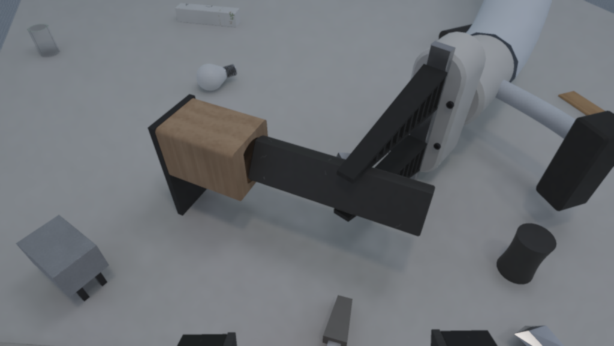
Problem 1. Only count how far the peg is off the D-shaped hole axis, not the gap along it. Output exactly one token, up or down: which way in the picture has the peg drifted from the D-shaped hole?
up
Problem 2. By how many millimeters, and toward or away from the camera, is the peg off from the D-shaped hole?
2.4 mm away from the camera.
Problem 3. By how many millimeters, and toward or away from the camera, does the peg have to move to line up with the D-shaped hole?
2.4 mm toward the camera.
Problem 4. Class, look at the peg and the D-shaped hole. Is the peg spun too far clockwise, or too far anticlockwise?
clockwise
